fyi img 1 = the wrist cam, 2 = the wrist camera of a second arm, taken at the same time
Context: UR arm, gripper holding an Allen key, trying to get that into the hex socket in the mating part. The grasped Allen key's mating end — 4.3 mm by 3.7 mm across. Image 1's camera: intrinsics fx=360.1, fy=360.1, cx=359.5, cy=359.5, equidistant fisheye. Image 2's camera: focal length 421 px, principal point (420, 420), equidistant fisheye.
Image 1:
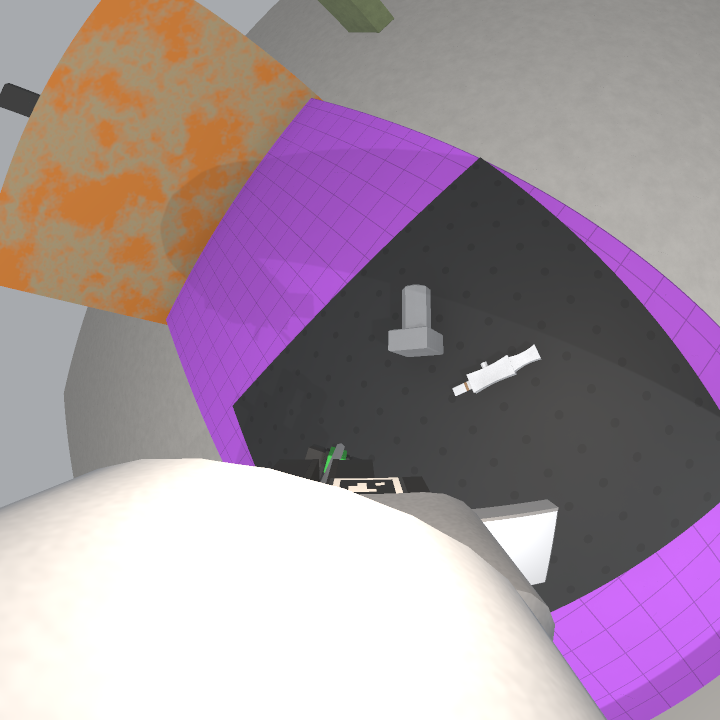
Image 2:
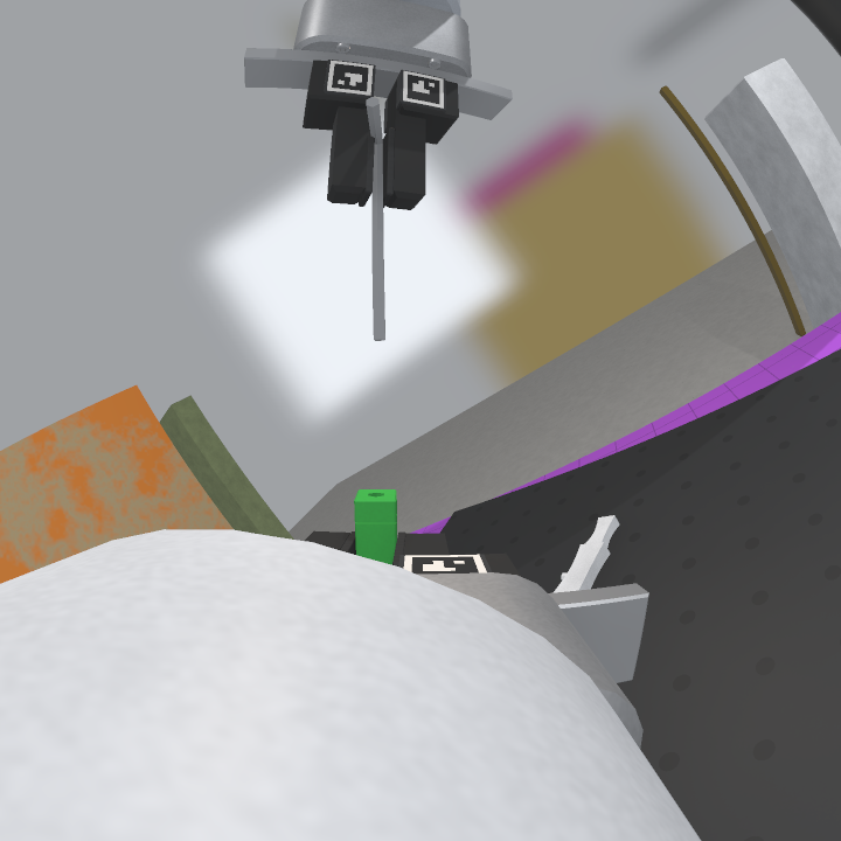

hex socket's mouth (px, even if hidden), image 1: (334, 466)
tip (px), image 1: (340, 447)
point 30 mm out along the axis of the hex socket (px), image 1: (330, 482)
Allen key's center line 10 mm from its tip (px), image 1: (338, 452)
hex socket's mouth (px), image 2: (376, 494)
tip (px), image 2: (379, 340)
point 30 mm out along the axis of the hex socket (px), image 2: (375, 383)
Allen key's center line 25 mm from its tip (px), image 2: (378, 264)
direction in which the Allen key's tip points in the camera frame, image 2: [0.03, 0.99, 0.10]
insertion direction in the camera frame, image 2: [0.00, 1.00, 0.09]
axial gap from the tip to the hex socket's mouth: 44 mm
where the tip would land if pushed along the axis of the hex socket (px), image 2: (380, 475)
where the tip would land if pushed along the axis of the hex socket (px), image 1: (344, 430)
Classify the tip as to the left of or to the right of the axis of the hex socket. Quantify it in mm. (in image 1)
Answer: right, 6 mm
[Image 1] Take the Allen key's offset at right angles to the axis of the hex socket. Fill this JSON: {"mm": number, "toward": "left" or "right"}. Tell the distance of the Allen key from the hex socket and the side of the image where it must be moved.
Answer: {"mm": 6, "toward": "left"}
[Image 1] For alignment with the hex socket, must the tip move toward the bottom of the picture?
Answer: yes
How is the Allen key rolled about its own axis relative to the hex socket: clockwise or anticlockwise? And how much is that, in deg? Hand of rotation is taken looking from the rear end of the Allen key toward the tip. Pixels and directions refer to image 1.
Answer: Can't tell exactly from this view: somewhere between 28° clockwise and 7° anticlockwise. I'd look again from closer, or from another side.
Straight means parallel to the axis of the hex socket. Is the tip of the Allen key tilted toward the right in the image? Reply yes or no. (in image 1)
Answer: yes
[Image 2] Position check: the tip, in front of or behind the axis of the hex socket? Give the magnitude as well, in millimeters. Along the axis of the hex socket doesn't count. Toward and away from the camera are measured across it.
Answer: behind, 23 mm
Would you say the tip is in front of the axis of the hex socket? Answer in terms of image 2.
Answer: no
